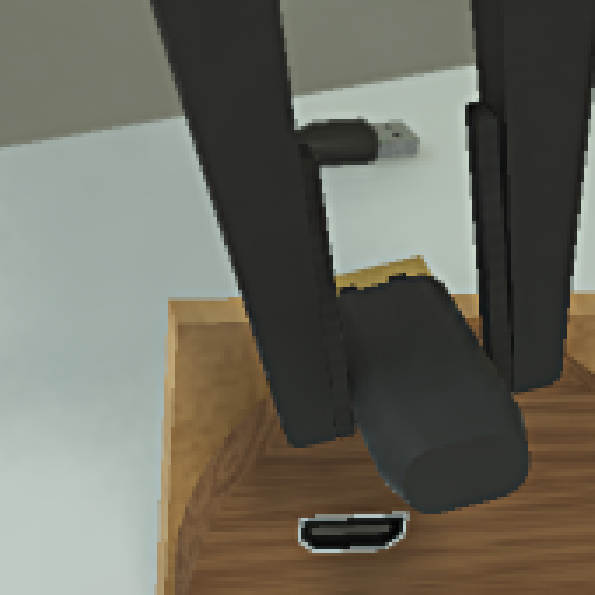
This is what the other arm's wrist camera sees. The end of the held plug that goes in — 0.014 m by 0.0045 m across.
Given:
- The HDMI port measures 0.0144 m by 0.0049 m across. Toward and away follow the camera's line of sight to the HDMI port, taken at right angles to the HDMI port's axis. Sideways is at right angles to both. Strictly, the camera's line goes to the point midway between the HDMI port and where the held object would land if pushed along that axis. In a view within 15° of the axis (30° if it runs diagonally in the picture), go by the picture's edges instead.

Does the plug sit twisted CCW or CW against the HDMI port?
It sits twisted 13° CCW.
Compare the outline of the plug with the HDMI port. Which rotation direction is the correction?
Clockwise
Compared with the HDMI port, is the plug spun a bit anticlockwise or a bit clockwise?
anticlockwise
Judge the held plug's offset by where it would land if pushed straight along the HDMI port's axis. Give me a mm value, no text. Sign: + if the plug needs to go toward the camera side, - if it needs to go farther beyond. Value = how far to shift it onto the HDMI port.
-34.9
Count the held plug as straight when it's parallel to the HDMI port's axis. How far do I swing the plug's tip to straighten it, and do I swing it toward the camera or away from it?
2°, toward the camera
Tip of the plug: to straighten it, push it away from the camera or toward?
Toward
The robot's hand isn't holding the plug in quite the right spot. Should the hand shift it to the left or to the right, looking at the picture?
It should shift it to the left.
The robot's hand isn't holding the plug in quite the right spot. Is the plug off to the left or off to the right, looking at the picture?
It's off to the right.
